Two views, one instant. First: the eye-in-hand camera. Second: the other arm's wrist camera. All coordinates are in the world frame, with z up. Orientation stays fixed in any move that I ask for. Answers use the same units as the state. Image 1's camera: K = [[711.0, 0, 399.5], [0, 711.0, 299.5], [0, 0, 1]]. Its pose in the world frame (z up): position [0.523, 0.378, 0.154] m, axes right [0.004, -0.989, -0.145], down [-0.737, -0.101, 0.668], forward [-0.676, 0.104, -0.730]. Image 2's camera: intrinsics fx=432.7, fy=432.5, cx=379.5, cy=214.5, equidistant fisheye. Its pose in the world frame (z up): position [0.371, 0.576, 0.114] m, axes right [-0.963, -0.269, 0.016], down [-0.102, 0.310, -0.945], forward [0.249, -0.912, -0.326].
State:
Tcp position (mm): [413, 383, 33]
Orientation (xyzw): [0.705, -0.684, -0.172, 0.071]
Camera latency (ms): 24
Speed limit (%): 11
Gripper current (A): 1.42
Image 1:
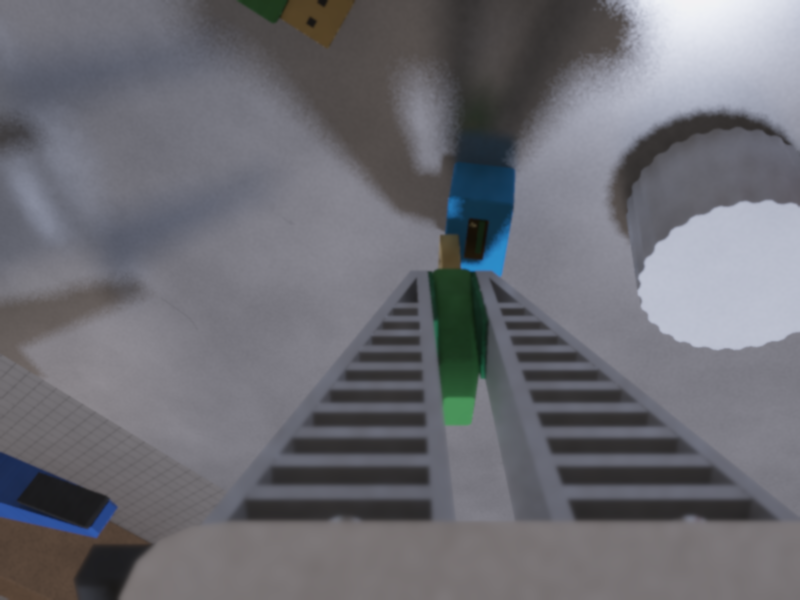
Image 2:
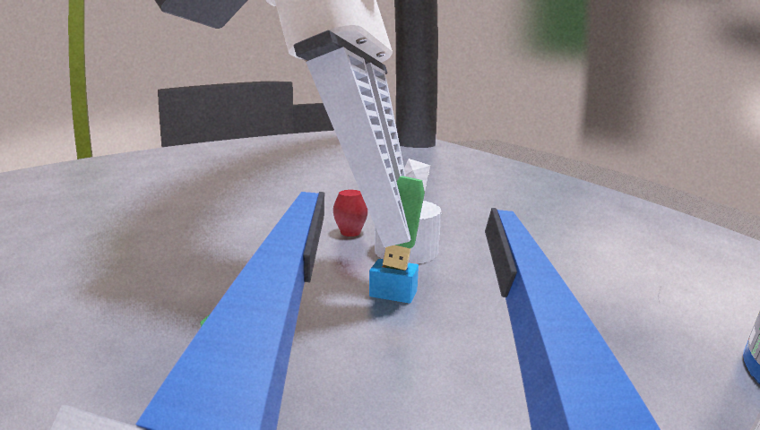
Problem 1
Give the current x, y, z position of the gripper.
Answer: [413, 383, 33]
